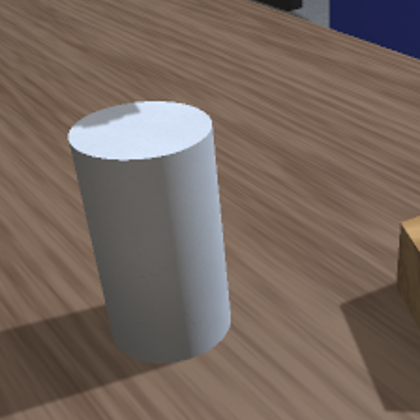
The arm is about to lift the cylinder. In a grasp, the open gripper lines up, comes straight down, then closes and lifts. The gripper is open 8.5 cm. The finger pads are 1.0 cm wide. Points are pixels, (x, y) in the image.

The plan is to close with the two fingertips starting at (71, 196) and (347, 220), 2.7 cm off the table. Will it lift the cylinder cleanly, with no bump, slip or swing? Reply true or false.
false
